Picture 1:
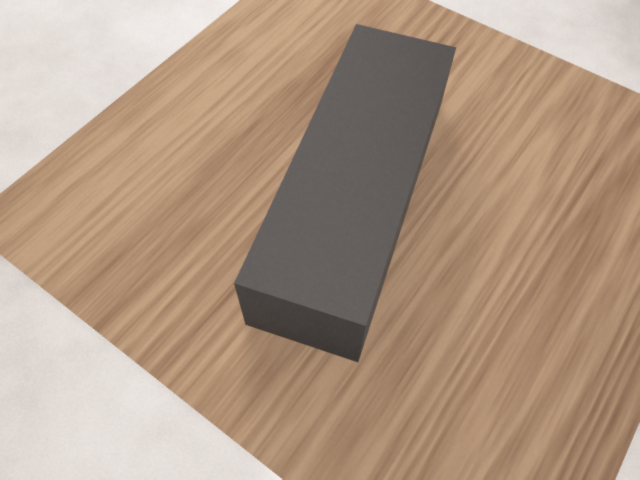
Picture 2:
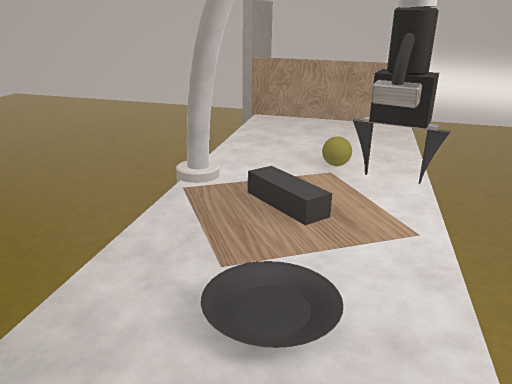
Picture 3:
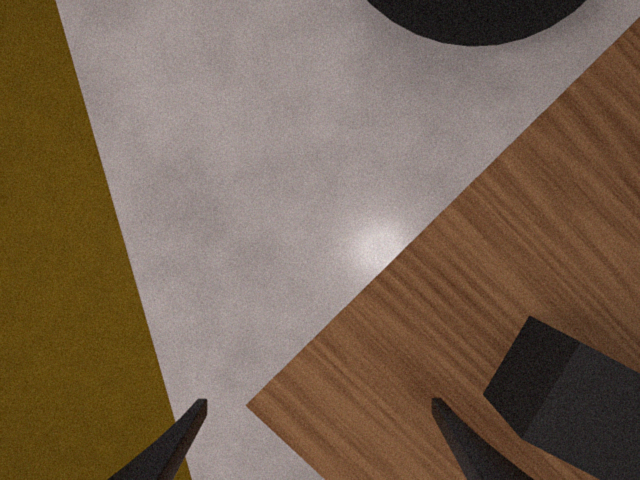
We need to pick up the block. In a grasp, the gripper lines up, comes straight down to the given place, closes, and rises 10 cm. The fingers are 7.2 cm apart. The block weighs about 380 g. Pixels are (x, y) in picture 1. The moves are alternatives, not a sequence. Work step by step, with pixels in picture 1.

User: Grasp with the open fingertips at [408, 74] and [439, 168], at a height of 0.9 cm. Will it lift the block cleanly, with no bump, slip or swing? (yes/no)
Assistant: Way in: clear.
The fingers overlap it by 3.5 cm from their tips.
They meet a corner or a slope.
That's too steep for friction to hold.
Answer: no

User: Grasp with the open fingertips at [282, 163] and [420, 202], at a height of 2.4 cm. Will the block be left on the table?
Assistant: Way in: clear.
The fingers overlap it by 2.0 cm from their tips.
Width at the pads: 5.5 cm
Once gripped, the pads press on it head-on.
Weight: about 380 g
Center of mass: [357, 177], 0.5 cm horizontally from the middle of where it's gripped
The pads can hold that.
Answer: No.

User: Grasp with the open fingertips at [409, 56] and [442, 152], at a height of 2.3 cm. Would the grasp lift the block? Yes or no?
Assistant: Way in: clear.
The fingers overlap it by 2.1 cm from their tips.
They meet a corner or a slope.
That's too steep for friction to hold.
Answer: No

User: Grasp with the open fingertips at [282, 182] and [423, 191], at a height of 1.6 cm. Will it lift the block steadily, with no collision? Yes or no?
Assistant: Way in: clear.
The fingers overlap it by 2.9 cm from their tips.
Width at the pads: 5.8 cm
Once gripped, the pads press on it about 15° from head-on.
Weight: about 380 g
Center of mass: [357, 177], 0.2 cm horizontally from the middle of where it's gripped
The pads can hold that.
Answer: Yes

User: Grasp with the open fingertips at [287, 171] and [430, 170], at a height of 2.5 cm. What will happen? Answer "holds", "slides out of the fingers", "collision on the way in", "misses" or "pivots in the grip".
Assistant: Way in: clear.
The fingers overlap it by 2.0 cm from their tips.
Width at the pads: 6.1 cm
Once gripped, the pads press on it about 20° from head-on.
Weight: about 380 g
Center of mass: [357, 177], 0.3 cm horizontally from the middle of where it's gripped
The pads can hold that.
Answer: holds
